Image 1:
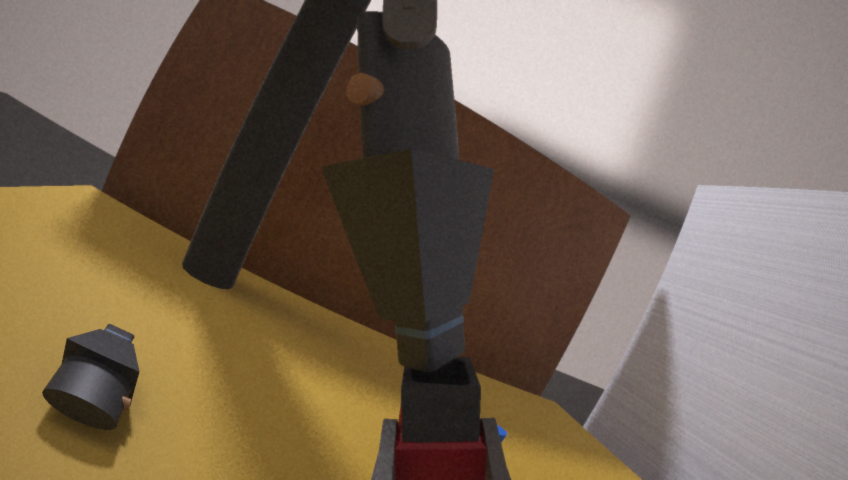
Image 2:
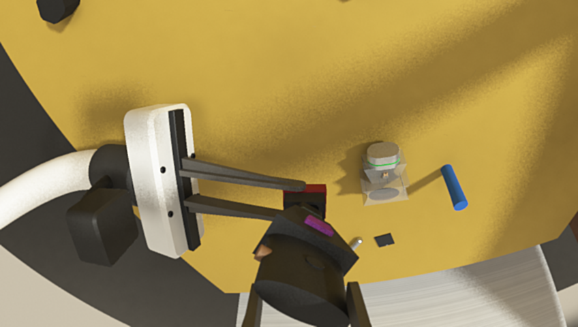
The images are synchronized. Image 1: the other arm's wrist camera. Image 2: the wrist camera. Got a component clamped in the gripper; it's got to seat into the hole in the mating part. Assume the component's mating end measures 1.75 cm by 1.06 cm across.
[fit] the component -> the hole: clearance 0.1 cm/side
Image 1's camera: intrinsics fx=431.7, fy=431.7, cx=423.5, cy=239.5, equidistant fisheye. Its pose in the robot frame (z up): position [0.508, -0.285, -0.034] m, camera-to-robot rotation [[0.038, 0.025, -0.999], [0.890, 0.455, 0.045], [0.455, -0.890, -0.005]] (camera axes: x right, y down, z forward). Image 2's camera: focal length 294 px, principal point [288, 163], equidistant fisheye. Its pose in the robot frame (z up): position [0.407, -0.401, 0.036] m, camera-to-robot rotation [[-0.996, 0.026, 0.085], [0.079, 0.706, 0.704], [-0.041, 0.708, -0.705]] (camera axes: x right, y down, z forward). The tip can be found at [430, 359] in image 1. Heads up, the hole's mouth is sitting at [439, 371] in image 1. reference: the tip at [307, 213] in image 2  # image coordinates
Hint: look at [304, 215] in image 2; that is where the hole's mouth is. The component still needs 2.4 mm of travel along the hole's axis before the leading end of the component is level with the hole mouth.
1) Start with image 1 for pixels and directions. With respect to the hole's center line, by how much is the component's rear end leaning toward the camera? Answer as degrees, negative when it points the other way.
1
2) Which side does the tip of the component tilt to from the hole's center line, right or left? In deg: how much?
Right, 4 degrees
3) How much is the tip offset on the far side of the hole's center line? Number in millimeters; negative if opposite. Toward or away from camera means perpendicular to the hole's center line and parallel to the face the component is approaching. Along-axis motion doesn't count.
2
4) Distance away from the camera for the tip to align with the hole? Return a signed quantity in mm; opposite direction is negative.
-2
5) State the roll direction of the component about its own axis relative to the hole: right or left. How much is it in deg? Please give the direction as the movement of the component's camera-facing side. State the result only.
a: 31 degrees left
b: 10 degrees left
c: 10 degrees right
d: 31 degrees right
a
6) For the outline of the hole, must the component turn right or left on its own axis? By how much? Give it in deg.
Right, 31 degrees
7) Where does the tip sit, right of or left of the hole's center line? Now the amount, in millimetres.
Left, 2 mm
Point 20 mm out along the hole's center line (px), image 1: [439, 285]
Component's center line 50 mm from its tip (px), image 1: [415, 143]
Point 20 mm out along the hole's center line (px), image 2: [304, 233]
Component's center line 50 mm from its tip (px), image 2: [305, 263]
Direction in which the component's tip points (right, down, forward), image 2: [0.07, -0.24, 0.97]
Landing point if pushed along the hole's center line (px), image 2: [307, 211]
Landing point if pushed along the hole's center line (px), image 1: [430, 368]
